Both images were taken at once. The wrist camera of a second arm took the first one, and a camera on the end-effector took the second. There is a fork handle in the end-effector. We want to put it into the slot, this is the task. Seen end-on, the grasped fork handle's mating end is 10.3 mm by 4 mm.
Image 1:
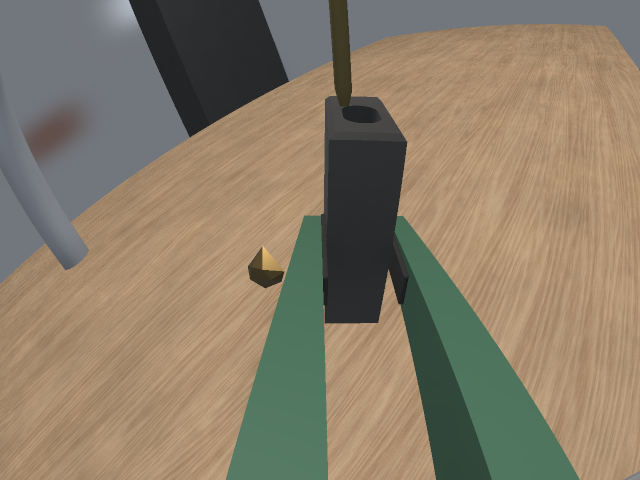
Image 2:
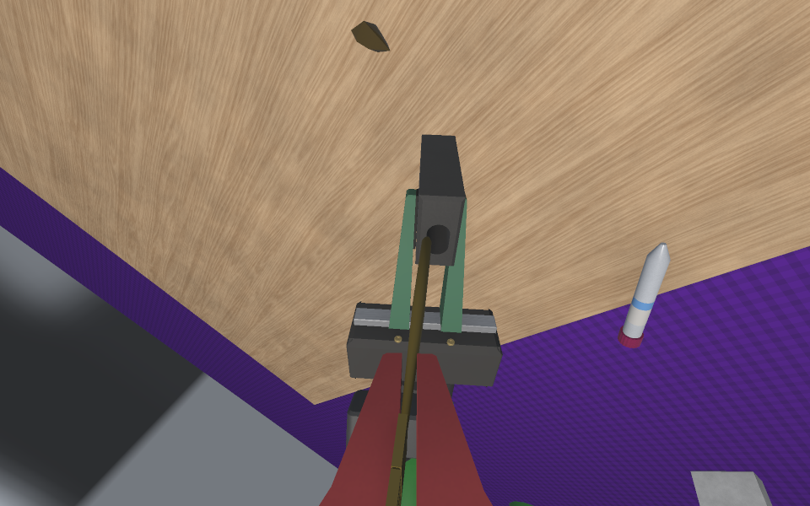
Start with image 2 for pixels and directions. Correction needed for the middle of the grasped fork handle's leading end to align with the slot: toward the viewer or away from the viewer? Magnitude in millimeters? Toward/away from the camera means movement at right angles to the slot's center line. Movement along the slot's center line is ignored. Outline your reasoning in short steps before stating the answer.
Image 2: leading end at [426, 242], slot at [437, 240]
Image 1: leading end at [343, 104], slot at [360, 113]
Let g be the gap along the axis, d the offset away from image 2's camera, and s the offset to the right in image 2
s ≈ -4.5 mm
In image 2 it looks 0.8 mm out along the axis: 0.63 g + 0.78 d + 0.02 s = 0.8
In image 1 it looks 2.3 mm out along the axis: 0.96 g - 0.28 d + 0.06 s = 2.3
Solving: g = 2.4 mm, d = -0.8 mm
Final answer: away, 0.8 mm
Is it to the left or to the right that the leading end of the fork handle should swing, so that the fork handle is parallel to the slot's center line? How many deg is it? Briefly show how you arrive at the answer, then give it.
Leading end at [426, 242]
50 mm back along its center line: [414, 341]
If it were straight, that would be at [426, 347]
The difference has a component of 11.5 px to the left
At about 3.35 px/mm, that's 11.5 / 3.35 = 3.4 mm
Its rear end leans asin(3.4 / 50) = 4° that way, so its leading end points to the right
Final answer: left, 4°
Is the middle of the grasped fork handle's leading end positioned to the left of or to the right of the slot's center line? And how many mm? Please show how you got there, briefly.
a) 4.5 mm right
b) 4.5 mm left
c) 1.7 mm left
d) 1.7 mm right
Leading end at [426, 242], slot at [437, 240]
Gap along the axis ≈ 2.4 mm
Pushed straight in, it lands at [426, 238]
Its miss has a component of 10.7 px to the left
Scale that way ≈ 2.36 px/mm
Offset = 10.7 / 2.36 = 4.5 mm
Final answer: b
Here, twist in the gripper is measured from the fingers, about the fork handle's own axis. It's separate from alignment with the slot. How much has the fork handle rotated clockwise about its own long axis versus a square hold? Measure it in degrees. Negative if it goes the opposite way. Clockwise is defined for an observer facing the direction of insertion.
0
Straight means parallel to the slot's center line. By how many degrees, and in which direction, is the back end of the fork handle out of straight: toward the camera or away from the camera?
3°, toward the camera
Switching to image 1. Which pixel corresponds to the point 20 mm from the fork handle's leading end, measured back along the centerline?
[339, 28]
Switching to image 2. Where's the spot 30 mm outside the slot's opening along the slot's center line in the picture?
[439, 293]
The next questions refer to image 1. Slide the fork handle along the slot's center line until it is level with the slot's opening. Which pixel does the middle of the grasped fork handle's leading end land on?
[343, 112]
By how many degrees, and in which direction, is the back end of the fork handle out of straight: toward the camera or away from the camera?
2°, away from the camera
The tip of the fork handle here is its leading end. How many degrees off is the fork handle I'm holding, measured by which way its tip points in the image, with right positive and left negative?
4°
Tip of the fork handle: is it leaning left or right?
Right.
